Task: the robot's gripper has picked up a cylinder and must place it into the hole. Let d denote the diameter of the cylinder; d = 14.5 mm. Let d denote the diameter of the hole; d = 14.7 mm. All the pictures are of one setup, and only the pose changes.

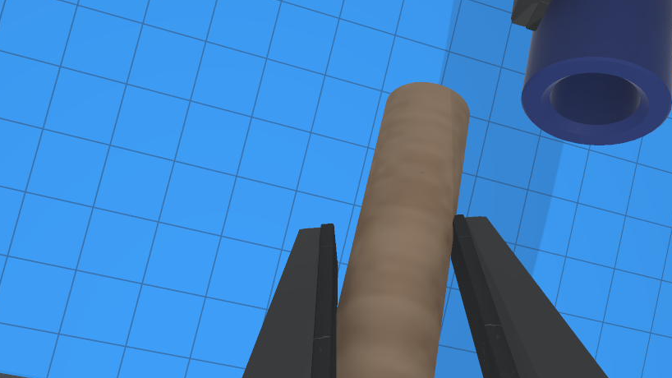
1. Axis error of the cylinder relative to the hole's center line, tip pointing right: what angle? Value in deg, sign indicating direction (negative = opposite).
-4
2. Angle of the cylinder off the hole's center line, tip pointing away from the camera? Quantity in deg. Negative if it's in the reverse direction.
6

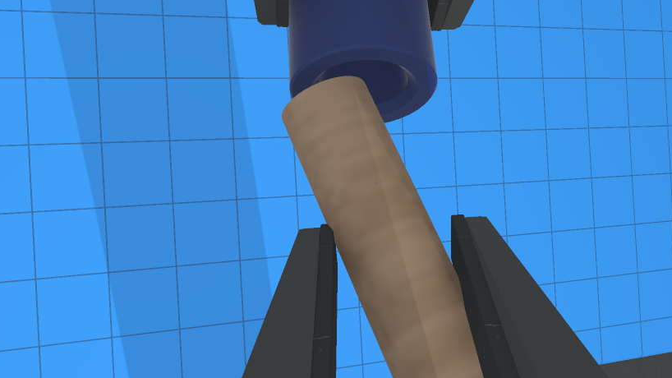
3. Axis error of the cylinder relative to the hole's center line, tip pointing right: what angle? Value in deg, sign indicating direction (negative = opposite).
-20
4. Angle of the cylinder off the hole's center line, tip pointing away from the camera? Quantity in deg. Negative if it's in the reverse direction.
-6
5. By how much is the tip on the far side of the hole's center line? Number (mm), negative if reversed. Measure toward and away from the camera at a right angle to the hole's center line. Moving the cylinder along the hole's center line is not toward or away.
-1.5

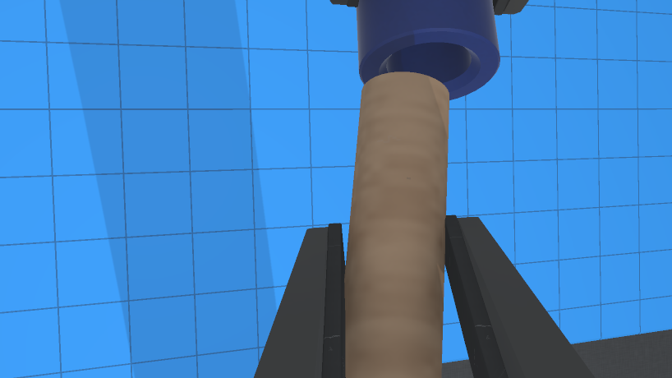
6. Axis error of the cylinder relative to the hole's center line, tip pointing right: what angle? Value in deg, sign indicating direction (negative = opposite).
6
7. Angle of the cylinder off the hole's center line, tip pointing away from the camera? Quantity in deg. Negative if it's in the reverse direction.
2
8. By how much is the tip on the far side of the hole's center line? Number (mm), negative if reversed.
-3.4

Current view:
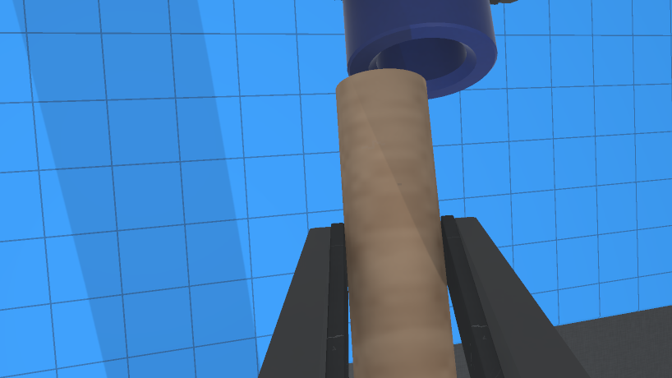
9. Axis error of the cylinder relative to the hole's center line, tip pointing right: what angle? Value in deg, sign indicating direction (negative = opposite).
0
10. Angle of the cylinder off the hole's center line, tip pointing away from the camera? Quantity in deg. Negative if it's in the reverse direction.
-5
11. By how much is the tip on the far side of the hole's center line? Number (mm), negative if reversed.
-0.9

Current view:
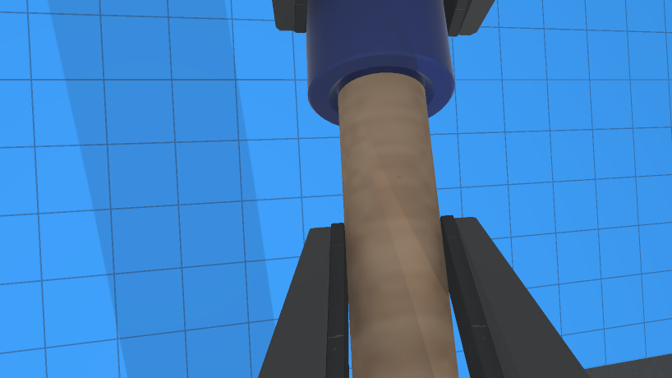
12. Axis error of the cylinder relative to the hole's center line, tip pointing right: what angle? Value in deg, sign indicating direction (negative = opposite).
0
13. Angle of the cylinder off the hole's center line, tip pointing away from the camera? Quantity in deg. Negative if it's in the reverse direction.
0
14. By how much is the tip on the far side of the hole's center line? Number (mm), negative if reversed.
0.0

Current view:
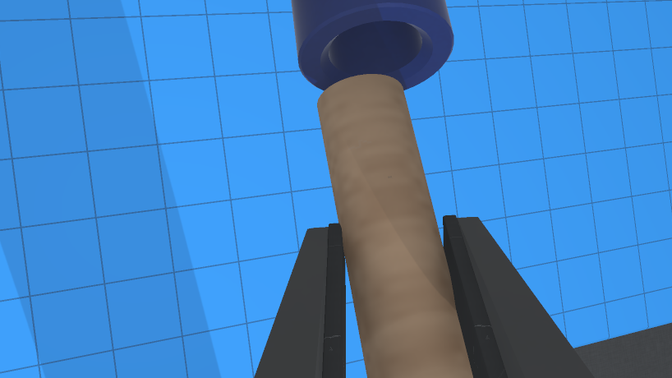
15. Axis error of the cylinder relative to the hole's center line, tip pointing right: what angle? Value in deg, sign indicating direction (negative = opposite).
-3
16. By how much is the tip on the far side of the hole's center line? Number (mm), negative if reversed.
8.0

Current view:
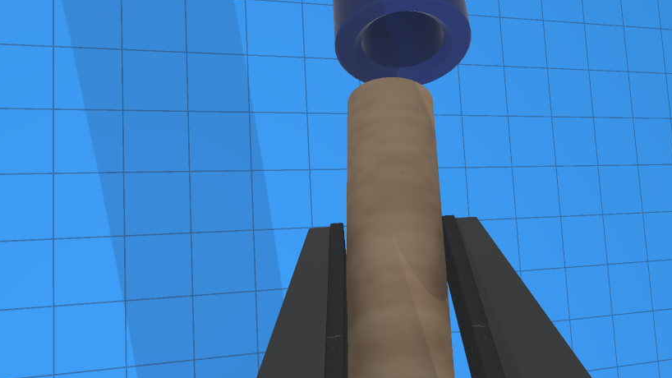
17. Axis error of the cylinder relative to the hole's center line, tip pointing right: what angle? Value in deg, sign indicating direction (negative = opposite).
3
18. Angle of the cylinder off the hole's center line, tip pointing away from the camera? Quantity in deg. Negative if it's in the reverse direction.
0
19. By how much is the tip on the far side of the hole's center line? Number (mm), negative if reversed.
0.3

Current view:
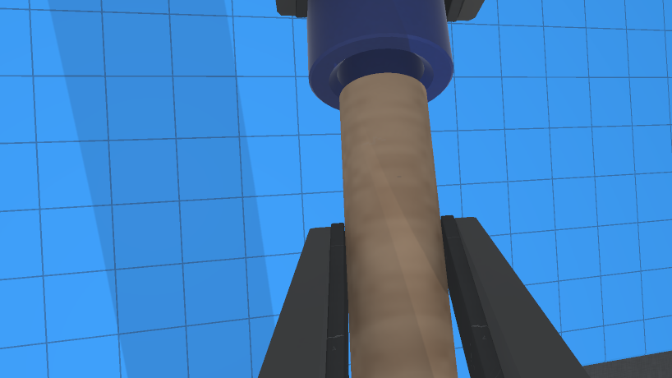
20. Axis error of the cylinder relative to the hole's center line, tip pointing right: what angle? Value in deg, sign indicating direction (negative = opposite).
0
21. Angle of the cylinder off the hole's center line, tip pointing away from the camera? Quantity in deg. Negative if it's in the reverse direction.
0
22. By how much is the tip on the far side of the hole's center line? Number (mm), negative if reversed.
0.0
